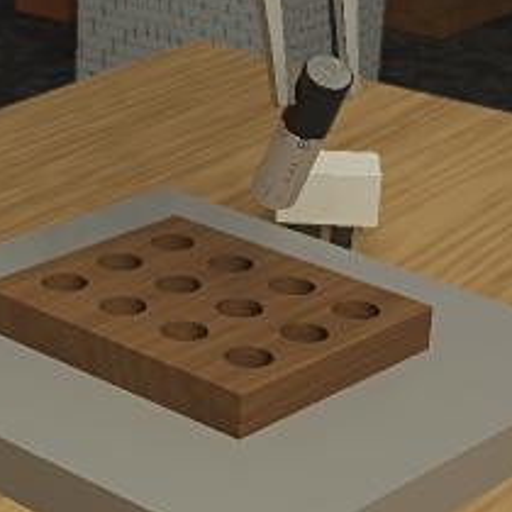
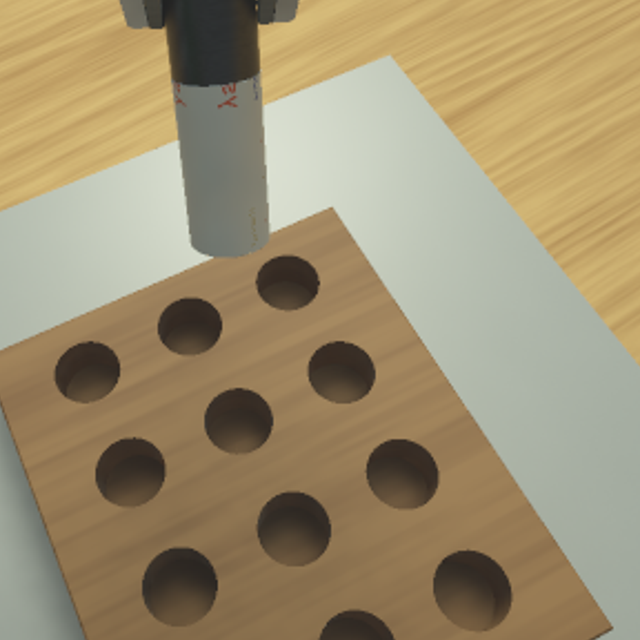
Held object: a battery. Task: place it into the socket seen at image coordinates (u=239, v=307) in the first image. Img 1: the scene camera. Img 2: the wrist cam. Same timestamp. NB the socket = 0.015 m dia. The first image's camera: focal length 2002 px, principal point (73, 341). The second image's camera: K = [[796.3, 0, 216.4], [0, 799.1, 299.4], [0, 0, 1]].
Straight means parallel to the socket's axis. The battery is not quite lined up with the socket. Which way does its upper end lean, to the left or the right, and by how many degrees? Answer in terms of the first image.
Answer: To the right, 15°

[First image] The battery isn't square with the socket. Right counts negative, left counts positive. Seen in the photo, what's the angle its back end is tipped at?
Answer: -15°

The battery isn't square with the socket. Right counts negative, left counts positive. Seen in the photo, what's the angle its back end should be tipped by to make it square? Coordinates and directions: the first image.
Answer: 15°

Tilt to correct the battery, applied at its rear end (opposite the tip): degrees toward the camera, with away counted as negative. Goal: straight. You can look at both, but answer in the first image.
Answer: -26°

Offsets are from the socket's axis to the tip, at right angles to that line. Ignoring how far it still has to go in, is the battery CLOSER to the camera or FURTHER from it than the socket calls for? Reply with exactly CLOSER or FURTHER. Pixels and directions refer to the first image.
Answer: CLOSER

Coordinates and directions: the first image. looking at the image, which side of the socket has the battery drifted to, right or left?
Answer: right

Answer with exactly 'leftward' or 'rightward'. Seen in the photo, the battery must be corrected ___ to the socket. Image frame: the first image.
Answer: leftward
